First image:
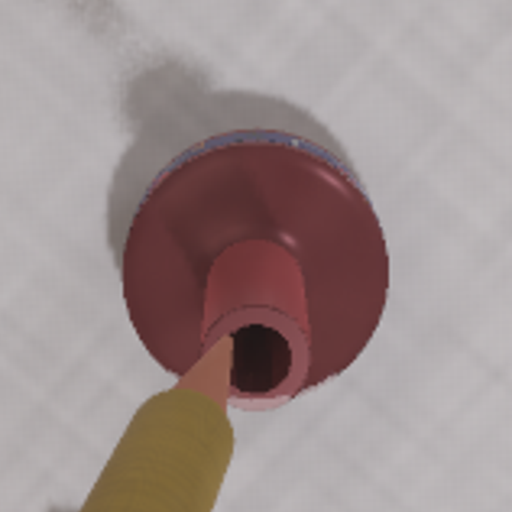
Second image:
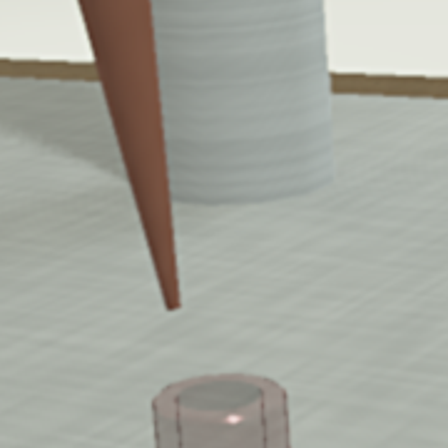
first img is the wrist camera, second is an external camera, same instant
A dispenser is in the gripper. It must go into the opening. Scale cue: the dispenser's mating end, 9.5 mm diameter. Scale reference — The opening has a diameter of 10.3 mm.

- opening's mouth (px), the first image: (255, 359)
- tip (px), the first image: (226, 342)
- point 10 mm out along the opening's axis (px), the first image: (255, 379)
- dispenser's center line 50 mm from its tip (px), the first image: (174, 455)
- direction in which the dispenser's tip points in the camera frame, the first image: [0.17, -0.28, 0.94]
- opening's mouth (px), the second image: (219, 395)
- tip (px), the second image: (173, 308)
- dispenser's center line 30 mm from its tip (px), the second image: (127, 66)
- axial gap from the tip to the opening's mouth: 9.7 mm
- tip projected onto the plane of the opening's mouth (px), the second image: (180, 384)
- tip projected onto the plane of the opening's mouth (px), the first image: (227, 324)
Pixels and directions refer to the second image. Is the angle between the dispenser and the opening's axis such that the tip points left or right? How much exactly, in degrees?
right, 6°
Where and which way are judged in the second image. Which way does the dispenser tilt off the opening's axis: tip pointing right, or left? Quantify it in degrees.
right, 6°
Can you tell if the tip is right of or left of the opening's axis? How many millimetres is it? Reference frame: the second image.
left, 4.6 mm
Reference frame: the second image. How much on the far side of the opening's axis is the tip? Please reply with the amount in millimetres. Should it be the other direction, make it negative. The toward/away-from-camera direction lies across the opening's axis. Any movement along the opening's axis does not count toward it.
4.7
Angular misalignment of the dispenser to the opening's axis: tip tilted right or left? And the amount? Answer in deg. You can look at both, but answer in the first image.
right, 6°
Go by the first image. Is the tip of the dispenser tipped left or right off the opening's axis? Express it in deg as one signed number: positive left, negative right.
-6
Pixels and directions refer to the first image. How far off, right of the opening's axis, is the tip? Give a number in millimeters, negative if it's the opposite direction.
-4.1
